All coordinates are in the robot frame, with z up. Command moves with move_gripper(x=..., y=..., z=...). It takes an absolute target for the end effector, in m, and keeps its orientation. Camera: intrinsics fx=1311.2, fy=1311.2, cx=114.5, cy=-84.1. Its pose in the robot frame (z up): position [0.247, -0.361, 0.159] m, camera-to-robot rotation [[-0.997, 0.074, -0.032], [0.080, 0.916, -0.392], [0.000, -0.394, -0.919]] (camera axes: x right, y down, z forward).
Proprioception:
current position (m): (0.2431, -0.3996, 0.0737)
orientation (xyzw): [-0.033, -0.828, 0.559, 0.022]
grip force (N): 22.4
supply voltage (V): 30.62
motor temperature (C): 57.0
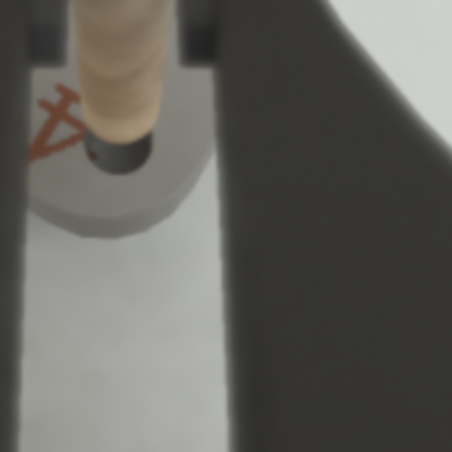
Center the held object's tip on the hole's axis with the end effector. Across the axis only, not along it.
move_gripper(x=0.2430, y=-0.4017, z=0.0737)

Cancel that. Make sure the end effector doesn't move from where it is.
move_gripper(x=0.2431, y=-0.3996, z=0.0737)
